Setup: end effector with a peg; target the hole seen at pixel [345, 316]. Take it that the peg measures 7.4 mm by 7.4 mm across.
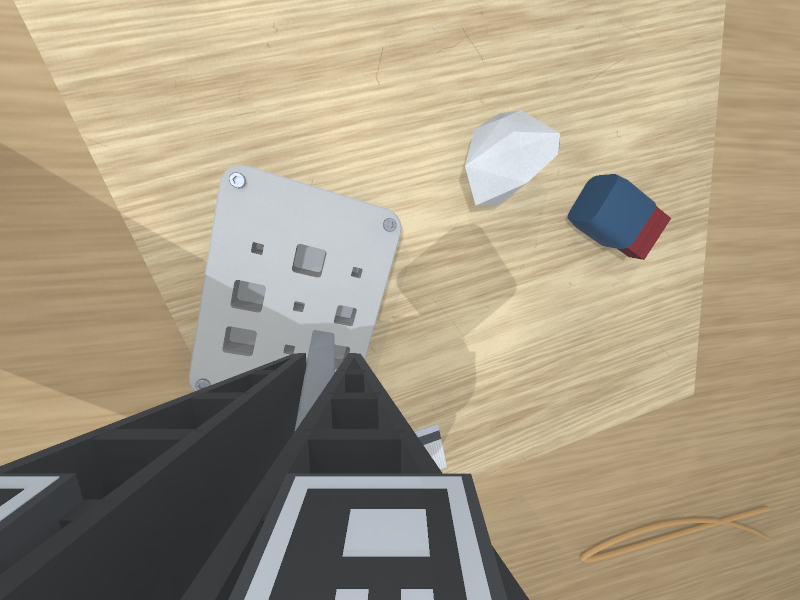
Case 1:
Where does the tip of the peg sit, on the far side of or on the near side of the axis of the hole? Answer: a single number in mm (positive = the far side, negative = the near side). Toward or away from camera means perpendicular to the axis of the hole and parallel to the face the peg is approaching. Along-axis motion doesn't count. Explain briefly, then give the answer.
Leading end at (321, 341), hole at (345, 316)
Gap along the axis ≈ 17.0 mm
Pushed straight in, it lands at (321, 324)
Its miss has a component of 5.5 px to the far side
Scale that way ≈ 2.37 px/mm
Offset = 5.5 / 2.37 = 2.3 mm
Answer: 2.3

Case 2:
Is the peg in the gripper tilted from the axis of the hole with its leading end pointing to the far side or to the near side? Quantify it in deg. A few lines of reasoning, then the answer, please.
If it were straight, the peg would be seen about 23° from end-on
It's seen about 21° from end-on
Its rear end leans 23 - 21 = 2° to the near side, so its leading end points to the far side
Answer: far side, 2 degrees

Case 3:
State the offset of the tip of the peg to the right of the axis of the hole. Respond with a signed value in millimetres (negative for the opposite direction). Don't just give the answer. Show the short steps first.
Leading end at (321, 341), hole at (345, 316)
Gap along the axis ≈ 17.0 mm
Pushed straight in, it lands at (321, 324)
Its miss has a component of 24.4 px left
Scale that way ≈ 2.56 px/mm
Offset = 24.4 / 2.56 = 9.5 mm
Answer: -9.5

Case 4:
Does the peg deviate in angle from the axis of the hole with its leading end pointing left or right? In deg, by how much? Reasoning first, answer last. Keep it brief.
Leading end at (321, 341)
30 mm back along its center line: (318, 382)
If it were straight, that would be at (322, 386)
The difference has a component of 3.2 px left
At about 3.94 px/mm, that's 3.2 / 3.94 = 0.8 mm
Its rear end leans asin(0.8 / 30) = 2° that way, so its leading end points right
Answer: right, 2 degrees

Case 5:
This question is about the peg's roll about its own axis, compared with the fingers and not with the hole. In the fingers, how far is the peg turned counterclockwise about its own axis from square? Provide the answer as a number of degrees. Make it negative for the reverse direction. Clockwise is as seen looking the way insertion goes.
-14

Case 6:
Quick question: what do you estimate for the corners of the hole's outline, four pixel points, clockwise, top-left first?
(338, 305), (357, 309), (352, 326), (333, 323)

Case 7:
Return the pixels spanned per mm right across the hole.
2.5

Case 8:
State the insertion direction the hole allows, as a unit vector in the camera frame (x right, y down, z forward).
[-0.22, -0.28, 0.93]
